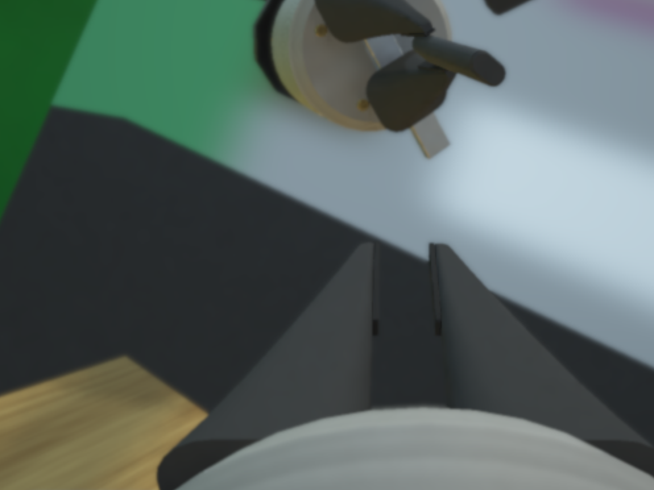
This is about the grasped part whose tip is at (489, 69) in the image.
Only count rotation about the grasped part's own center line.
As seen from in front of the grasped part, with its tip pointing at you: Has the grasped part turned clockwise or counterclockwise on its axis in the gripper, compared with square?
Counterclockwise
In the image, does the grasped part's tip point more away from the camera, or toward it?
Toward
